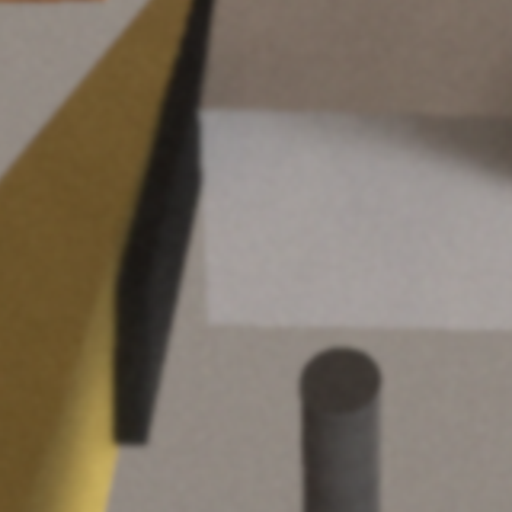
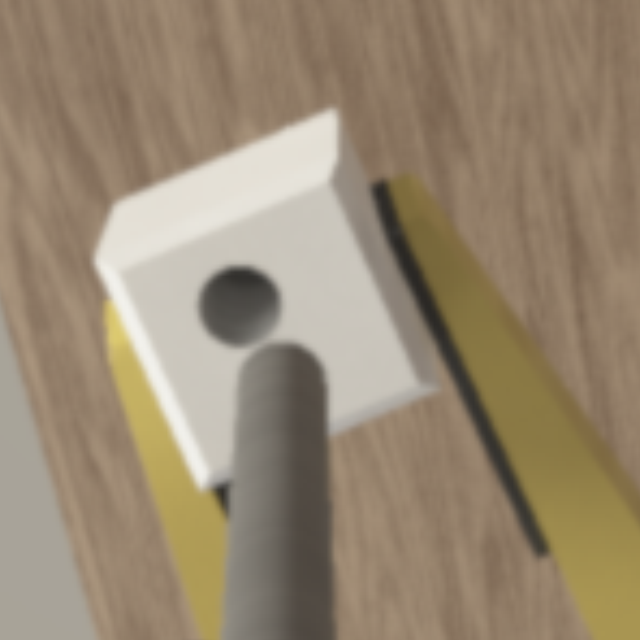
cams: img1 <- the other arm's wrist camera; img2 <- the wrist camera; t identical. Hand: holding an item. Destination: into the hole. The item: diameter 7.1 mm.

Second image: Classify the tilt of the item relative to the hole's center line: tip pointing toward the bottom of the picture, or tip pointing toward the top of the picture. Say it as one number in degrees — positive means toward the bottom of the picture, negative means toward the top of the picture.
-4
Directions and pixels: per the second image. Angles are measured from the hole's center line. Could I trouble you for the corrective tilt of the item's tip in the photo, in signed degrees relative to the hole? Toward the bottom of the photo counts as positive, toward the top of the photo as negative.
+4°
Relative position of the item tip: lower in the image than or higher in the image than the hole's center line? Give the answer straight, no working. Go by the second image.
lower
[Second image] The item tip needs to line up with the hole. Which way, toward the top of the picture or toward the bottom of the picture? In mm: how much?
0.9 mm up
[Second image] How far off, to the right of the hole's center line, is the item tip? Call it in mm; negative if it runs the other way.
3.9
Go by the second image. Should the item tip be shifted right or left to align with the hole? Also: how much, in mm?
3.9 mm left
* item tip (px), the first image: [340, 380]
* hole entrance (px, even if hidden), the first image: [385, 193]
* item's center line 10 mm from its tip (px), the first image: [341, 459]
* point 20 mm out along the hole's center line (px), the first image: [379, 352]
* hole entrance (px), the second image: [240, 306]
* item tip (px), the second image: [282, 384]
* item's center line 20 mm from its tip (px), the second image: [280, 486]
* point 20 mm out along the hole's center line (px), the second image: [232, 371]
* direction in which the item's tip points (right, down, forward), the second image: [-0.03, -0.22, 0.97]
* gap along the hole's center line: 20.6 mm
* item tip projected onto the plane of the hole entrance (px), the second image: [285, 315]
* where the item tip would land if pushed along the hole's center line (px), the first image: [344, 215]
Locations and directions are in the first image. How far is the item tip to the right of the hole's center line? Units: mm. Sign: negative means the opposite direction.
-3.2
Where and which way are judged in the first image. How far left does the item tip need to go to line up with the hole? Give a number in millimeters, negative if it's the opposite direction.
-3.2
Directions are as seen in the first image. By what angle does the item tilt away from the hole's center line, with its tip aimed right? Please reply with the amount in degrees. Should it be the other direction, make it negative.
-1
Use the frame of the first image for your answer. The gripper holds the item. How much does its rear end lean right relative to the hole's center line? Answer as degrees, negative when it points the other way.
1
